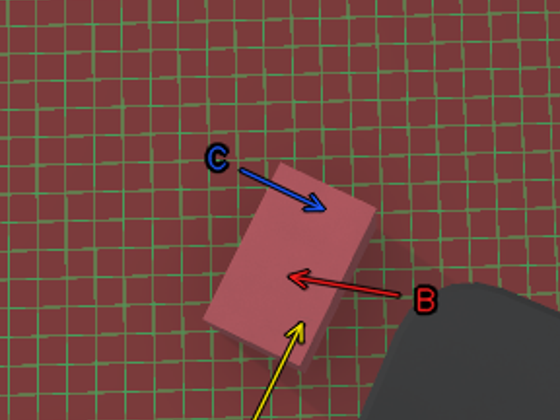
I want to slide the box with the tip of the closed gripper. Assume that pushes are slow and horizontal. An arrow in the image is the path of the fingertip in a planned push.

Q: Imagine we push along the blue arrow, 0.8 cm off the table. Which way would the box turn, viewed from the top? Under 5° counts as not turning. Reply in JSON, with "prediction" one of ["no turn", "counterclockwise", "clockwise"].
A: {"prediction": "clockwise"}
